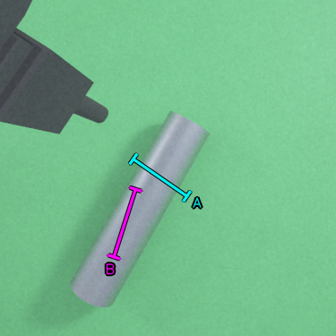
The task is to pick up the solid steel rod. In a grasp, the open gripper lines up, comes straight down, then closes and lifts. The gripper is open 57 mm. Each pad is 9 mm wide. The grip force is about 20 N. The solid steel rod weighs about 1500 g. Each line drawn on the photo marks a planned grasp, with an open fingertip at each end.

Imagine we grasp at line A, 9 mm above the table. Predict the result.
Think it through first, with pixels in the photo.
Open fingertips: [133, 159] and [186, 196]
Way in: clear.
The fingers overlap it by 31 mm from their tips.
Width at the pads: 39 mm
Once gripped, the pads press on it about 5° from head-on.
Weight: about 1500 g
Center of mass: [142, 204], 26 mm horizontally from the middle of where it's gripped
That's more twist than the pads can resist.
Answer: It swings in the fingers, since they grip too far from its center of mass.
